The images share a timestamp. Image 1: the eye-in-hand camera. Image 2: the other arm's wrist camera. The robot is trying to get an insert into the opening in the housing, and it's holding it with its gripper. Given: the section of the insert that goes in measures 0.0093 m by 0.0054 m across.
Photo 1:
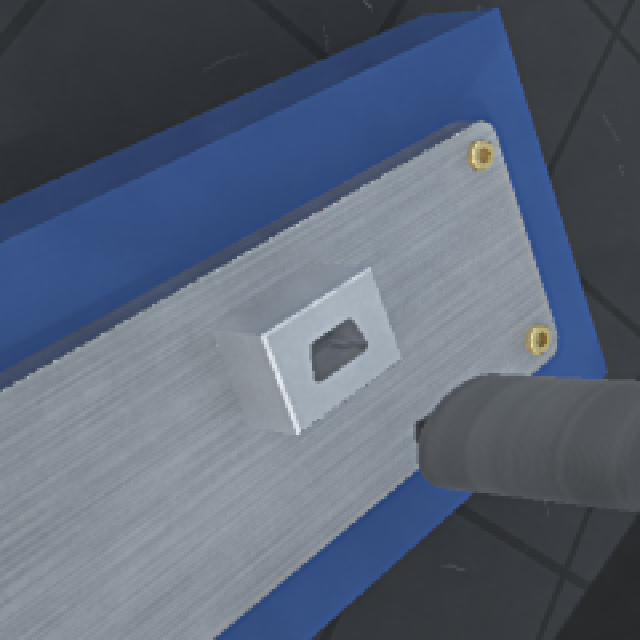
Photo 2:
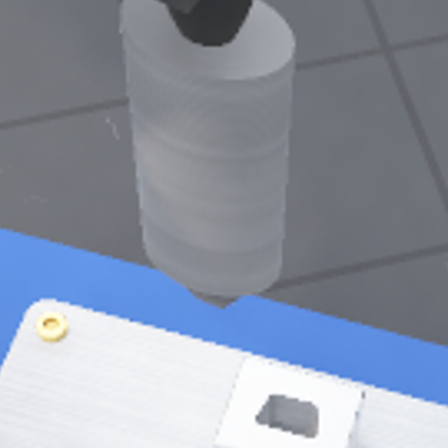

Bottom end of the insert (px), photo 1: (425, 425)
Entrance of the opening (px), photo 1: (337, 348)
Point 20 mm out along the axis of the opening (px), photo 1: (429, 359)
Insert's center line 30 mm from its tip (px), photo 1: (598, 440)
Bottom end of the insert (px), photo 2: (213, 297)
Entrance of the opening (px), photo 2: (290, 414)
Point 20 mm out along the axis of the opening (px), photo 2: (293, 344)
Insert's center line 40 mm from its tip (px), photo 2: (207, 45)
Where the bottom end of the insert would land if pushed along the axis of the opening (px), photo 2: (220, 408)
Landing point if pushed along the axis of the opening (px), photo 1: (282, 402)
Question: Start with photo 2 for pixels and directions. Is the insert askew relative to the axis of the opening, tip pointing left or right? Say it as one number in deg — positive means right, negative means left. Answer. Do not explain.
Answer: -1.2
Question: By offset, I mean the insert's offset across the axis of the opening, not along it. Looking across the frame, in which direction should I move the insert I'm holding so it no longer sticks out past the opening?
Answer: To the right.
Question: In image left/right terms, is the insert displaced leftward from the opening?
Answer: Yes
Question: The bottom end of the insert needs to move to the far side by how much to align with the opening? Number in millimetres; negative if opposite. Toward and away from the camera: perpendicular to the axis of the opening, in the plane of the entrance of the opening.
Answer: -1.0
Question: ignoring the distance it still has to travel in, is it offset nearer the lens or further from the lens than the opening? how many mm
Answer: further from the lens, 1.0 mm
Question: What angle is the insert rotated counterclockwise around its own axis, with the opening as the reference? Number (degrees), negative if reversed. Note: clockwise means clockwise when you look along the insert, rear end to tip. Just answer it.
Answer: -7.3
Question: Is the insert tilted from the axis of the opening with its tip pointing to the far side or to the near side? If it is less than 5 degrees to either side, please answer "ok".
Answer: ok
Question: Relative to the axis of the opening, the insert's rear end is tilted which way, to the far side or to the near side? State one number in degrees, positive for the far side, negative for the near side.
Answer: 3.1
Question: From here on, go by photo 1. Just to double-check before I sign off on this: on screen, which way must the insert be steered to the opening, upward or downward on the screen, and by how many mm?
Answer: Upward, 8.3 mm
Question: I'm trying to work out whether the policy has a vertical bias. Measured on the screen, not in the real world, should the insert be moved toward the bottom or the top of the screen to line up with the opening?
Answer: Top
